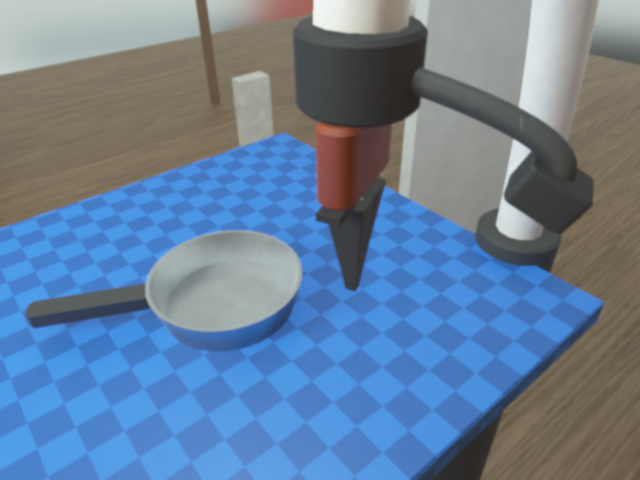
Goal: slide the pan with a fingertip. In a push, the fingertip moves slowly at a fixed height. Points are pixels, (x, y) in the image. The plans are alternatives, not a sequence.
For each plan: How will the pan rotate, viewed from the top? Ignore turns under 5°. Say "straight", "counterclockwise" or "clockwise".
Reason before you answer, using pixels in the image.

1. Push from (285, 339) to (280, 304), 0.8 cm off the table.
Center of mass: (219, 294)
Looking along the push, its line passes 5.8 cm right of the center of mass.
Pushing on the right turns it counterclockwise.
Answer: counterclockwise

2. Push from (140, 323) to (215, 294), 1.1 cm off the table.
Center of mass: (219, 294)
Looking along the push, its line passes 0.2 cm left of the center of mass.
That leaves almost no lever to turn it.
Answer: straight

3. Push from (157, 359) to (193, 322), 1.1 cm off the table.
Center of mass: (219, 294)
The line of the push goes through the center of mass.
That leaves almost no lever to turn it.
Answer: straight

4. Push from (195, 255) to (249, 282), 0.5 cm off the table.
Center of mass: (219, 294)
Looking along the push, its line passes 3.5 cm left of the center of mass.
Pushing on the left turns it clockwise.
Answer: clockwise

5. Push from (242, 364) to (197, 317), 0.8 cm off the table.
Center of mass: (219, 294)
Looking along the push, its line passes 3.2 cm left of the center of mass.
Pushing on the left turns it clockwise.
Answer: clockwise
